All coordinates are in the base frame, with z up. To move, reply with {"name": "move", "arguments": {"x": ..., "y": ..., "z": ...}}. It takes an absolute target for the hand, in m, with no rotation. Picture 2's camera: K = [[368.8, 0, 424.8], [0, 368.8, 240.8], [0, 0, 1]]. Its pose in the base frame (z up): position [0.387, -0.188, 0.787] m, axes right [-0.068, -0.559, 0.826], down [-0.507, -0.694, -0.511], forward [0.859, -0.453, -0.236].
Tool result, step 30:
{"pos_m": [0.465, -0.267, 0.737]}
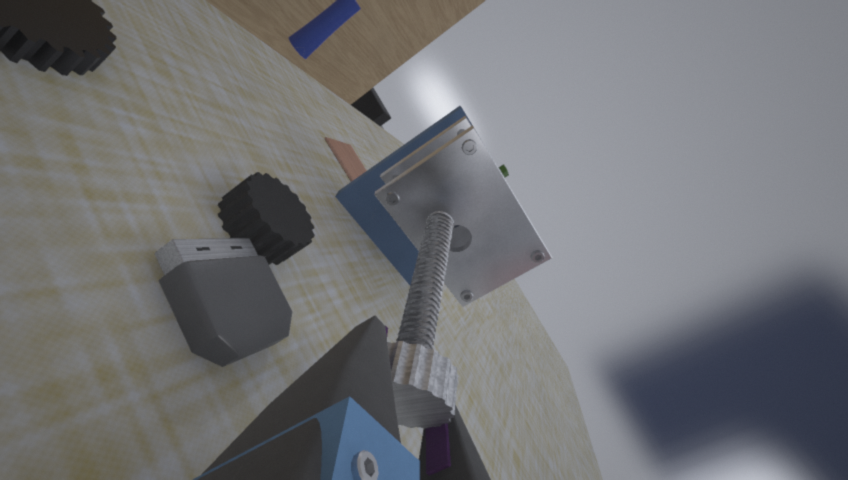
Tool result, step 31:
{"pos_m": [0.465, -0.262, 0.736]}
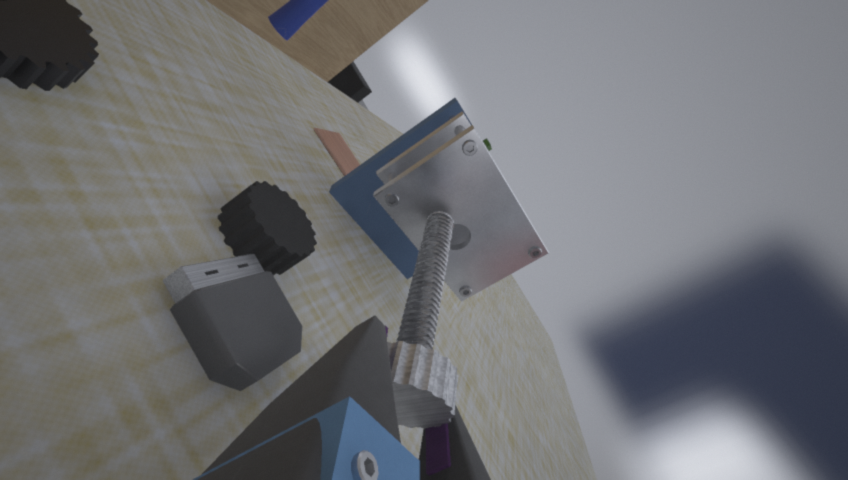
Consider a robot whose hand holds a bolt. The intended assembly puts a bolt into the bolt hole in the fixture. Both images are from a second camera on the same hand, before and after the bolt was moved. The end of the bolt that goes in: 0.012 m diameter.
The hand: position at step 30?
[0.465, -0.267, 0.737]
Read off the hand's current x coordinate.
0.465 m
